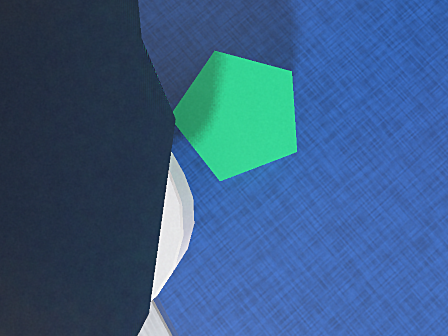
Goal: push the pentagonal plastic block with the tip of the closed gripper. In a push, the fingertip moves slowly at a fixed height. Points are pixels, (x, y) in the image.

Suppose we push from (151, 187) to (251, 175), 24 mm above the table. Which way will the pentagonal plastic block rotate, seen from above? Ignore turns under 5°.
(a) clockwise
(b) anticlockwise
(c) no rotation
b
